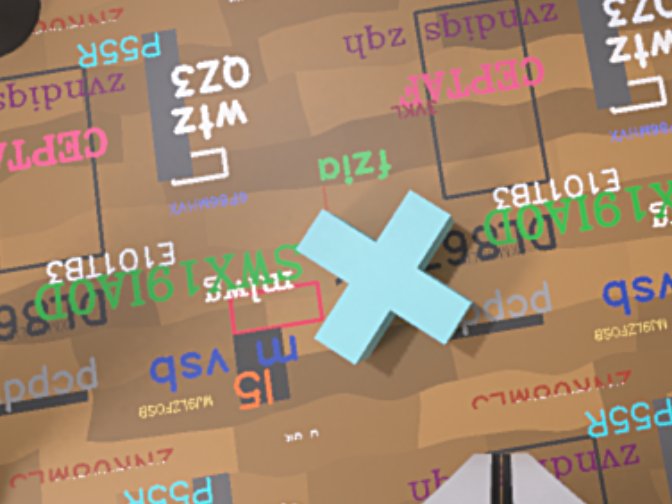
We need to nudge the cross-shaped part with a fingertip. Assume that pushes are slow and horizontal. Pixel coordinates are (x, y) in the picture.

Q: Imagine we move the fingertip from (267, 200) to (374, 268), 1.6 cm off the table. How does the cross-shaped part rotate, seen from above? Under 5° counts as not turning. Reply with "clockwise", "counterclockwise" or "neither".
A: neither
